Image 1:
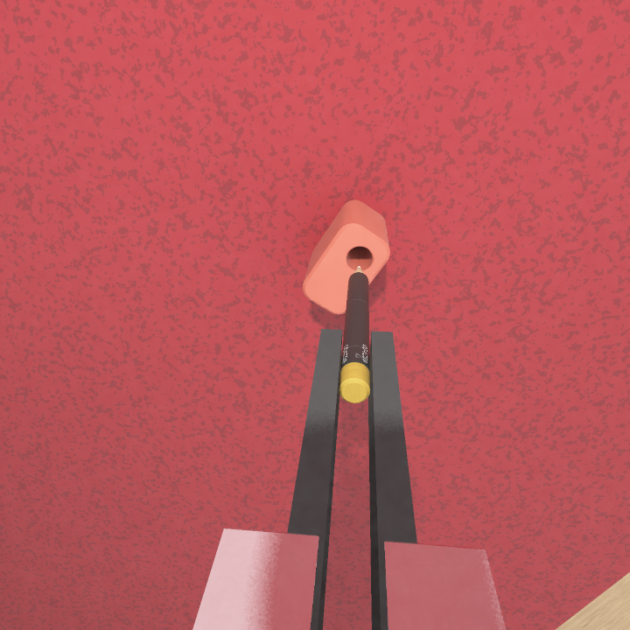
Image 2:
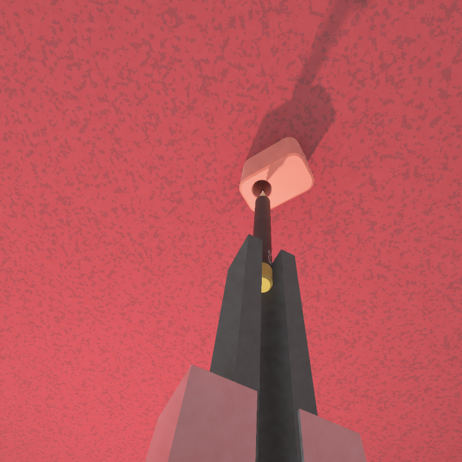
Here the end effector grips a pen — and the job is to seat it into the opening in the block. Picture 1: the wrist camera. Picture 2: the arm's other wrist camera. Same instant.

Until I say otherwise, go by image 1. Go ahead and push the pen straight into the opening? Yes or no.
Yes. It's lined up and straight, so slide it straight in.
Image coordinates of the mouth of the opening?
(359, 259)
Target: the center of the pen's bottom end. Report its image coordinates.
(359, 266)
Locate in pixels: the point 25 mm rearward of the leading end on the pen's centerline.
(358, 286)
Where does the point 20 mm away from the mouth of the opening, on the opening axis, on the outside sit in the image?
(359, 274)
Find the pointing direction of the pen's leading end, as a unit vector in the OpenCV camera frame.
[0.10, -0.45, 0.89]
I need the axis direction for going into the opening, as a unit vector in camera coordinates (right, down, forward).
[0.09, -0.45, 0.89]
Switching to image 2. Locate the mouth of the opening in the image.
(261, 189)
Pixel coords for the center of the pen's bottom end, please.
(262, 191)
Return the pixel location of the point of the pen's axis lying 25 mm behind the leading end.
(262, 206)
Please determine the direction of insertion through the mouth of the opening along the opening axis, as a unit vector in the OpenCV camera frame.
[0.09, -0.45, 0.89]
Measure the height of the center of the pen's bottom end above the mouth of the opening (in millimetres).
7.2
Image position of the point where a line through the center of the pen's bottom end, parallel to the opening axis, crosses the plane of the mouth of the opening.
(262, 187)
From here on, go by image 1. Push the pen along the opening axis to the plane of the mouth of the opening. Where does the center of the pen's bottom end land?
(359, 261)
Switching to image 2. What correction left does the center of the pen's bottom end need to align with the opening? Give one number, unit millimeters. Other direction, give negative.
+0.7
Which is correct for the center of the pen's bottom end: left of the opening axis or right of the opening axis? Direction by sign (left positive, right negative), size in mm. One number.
-0.7
